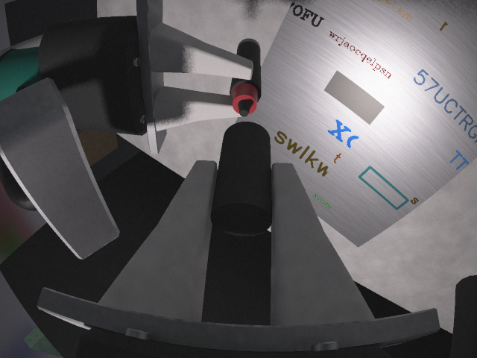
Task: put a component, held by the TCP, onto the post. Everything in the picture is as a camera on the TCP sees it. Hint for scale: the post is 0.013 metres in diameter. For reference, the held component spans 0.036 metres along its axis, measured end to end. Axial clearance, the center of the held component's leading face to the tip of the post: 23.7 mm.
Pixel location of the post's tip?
(243, 113)

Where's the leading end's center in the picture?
(246, 140)

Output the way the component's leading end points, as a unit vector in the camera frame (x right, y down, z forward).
[0.07, -0.75, 0.66]

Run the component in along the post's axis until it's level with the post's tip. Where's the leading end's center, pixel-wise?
(248, 106)

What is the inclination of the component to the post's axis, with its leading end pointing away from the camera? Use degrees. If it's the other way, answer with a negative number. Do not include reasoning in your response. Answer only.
0

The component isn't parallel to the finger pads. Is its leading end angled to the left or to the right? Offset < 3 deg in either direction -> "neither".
neither

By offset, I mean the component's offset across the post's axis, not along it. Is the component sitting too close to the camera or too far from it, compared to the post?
Too close

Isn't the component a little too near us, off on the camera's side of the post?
Yes
